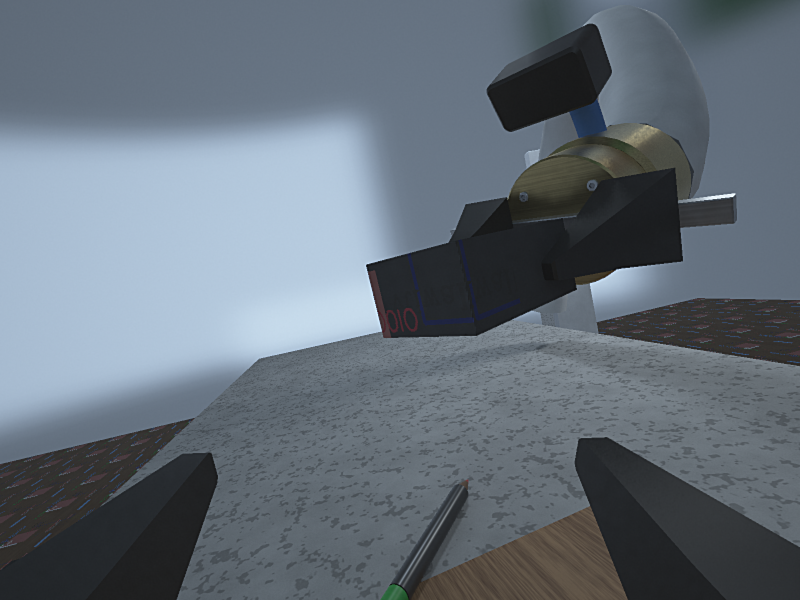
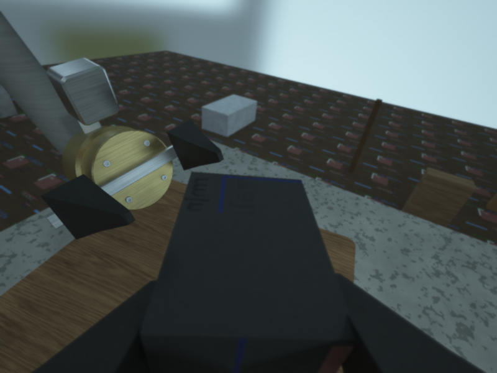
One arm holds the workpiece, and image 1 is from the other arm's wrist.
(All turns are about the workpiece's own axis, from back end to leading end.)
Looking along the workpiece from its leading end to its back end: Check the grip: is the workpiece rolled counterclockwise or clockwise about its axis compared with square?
Counterclockwise

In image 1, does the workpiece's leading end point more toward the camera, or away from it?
Toward

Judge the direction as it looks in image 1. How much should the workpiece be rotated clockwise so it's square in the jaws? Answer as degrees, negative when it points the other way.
7

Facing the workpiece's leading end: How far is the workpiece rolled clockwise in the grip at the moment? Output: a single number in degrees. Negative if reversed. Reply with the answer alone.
-7

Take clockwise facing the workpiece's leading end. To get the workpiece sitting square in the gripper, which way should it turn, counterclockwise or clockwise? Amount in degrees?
Clockwise, 7°
